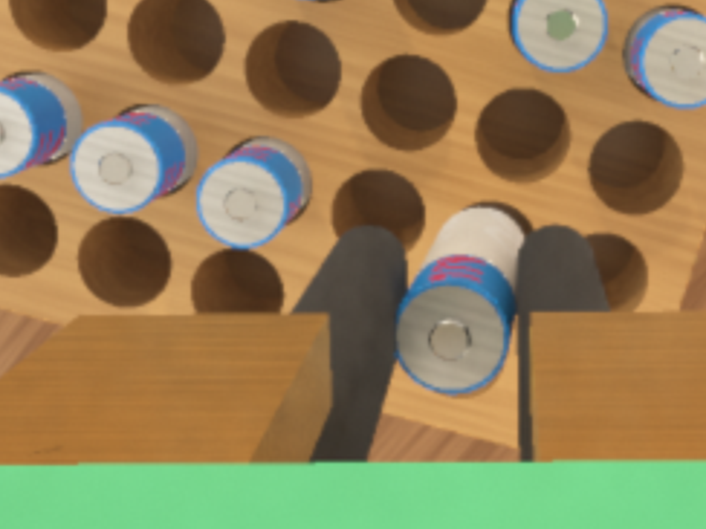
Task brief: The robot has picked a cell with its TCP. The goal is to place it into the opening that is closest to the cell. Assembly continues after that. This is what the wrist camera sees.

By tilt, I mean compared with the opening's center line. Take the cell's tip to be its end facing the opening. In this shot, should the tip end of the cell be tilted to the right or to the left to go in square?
It should be tilted to the left.
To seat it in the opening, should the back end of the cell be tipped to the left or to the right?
right
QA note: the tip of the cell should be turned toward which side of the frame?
Left
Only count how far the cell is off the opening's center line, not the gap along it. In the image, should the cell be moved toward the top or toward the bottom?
Bottom
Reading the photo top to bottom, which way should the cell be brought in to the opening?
Toward the bottom
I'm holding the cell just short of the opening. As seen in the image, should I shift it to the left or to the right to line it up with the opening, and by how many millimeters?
To the right, 1.2 mm
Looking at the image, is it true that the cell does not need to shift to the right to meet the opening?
No
